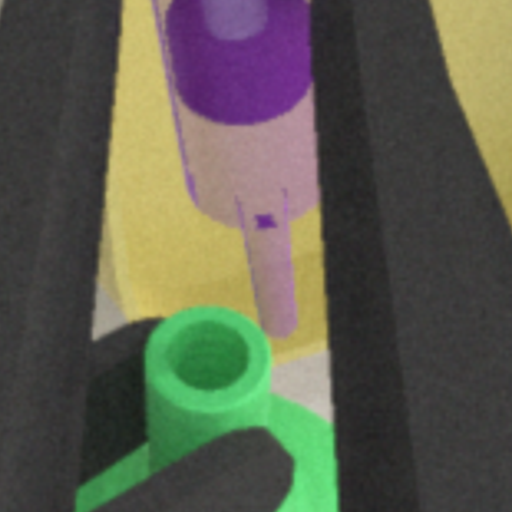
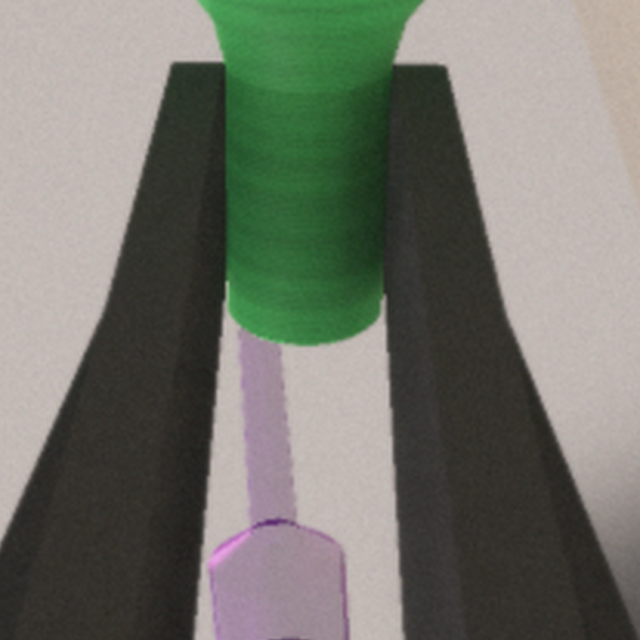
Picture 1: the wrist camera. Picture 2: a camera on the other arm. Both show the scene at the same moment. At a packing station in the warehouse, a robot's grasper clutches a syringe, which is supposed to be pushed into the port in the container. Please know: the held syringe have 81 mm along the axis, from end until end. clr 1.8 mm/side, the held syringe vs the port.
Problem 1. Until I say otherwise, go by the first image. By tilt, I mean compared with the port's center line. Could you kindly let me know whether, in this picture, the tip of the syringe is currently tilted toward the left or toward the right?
The tip is tilted toward the right.

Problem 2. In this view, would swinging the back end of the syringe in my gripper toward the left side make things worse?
Yes

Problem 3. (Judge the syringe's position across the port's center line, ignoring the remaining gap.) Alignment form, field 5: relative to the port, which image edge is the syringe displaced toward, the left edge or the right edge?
Right edge

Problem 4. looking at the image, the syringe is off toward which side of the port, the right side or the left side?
the right side
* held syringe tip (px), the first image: [278, 324]
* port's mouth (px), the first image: [208, 355]
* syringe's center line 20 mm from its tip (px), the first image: [259, 184]
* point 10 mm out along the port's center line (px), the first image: [209, 292]
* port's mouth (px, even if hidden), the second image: [304, 308]
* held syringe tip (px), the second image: [258, 332]
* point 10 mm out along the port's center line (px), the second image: [302, 420]
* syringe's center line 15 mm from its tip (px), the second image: [271, 495]
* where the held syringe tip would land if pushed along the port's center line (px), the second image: [258, 275]
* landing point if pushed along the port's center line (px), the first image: [276, 355]

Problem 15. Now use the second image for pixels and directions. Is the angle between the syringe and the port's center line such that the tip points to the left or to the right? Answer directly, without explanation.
left

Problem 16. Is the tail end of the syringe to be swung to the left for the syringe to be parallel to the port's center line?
yes
